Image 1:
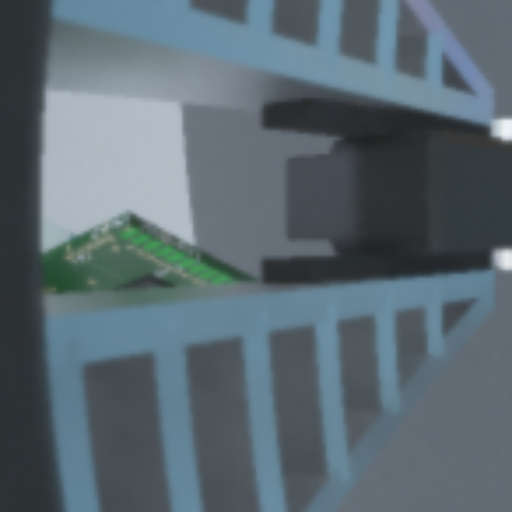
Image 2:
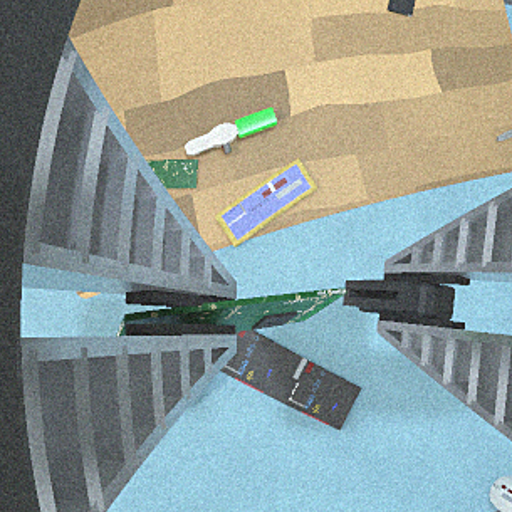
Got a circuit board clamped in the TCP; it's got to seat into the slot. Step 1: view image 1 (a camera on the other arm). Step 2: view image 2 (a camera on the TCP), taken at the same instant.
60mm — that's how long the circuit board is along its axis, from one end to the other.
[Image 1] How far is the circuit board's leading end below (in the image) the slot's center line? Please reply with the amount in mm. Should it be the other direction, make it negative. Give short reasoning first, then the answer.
Leading end at (197, 253), slot at (375, 201)
Gap along the axis ≈ 25.1 mm
Pushed straight in, it lands at (325, 251)
Its miss has a component of 48.4 px toward the bottom of the picture
Scale that way ≈ 8.78 px/mm
Offset = 48.4 / 8.78 = 5.5 mm
Answer: 5.5
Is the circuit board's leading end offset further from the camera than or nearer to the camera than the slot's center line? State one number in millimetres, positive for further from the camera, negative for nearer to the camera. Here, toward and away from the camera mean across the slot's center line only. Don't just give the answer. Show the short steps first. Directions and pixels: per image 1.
Image 1: leading end at (197, 253), slot at (375, 201)
Image 2: leading end at (324, 305), slot at (371, 294)
Let g be the gap along the axis, d the offset away from image 1's camera, and s the offset downward in image 1
s ≈ 5.5 mm
In image 1 it looks 25.0 mm out along the axis: 0.74 g - 0.67 d + 0.02 s = 25.0
In image 2 it looks 13.2 mm out along the axis: 0.77 g + 0.64 d - 0.03 s = 13.2
Solving: g = 25.1 mm, d = -9.4 mm
Answer: -9.4
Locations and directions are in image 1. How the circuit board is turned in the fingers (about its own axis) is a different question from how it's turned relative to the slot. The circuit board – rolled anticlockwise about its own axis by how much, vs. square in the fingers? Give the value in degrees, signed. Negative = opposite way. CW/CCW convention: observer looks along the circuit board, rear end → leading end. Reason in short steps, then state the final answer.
Across its leading end, its midline runs from (196, 259) to (198, 247)
Square in the fingers, that would run from (198, 259) to (197, 247)
So it's rolled about 17° anticlockwise
Answer: 17
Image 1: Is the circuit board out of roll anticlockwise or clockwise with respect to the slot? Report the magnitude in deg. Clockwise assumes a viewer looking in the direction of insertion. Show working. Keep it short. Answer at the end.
Across its leading end, its midline runs from (196, 259) to (198, 247)
Matched to the slot, that would run from (198, 259) to (196, 247)
So it's rolled about 23° anticlockwise
Answer: anticlockwise, 23°
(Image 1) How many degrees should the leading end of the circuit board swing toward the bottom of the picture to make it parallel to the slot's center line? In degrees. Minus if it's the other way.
11
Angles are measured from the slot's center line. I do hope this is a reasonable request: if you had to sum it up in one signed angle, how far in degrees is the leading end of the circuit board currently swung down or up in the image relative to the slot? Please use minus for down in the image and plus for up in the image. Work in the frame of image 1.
+11°
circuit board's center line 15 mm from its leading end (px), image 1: (137, 277)
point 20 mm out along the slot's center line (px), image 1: (270, 206)
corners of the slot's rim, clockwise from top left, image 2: (349, 288), (397, 291), (396, 300), (348, 296)
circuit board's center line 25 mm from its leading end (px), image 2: (246, 315)
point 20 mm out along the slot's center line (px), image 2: (322, 286)
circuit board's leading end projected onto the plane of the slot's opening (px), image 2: (388, 313)
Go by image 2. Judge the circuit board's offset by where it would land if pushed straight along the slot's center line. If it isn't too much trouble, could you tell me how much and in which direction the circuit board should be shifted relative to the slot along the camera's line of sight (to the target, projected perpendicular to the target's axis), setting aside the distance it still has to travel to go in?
9.4 mm away from the camera
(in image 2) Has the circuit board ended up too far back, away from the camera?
No
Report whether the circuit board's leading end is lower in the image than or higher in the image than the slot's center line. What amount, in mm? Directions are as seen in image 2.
lower, 5.3 mm
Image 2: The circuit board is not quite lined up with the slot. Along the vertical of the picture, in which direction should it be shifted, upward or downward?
Upward
